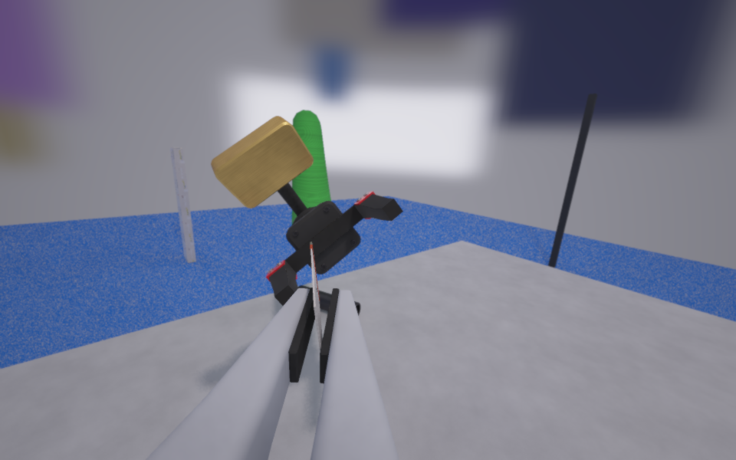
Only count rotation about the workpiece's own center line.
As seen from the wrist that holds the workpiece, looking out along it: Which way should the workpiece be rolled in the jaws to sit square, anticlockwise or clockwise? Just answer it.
clockwise

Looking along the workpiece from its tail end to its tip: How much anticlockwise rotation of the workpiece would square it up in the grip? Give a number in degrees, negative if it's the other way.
-8

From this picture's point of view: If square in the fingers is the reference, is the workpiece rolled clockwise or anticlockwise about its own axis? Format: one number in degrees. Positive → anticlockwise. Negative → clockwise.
8
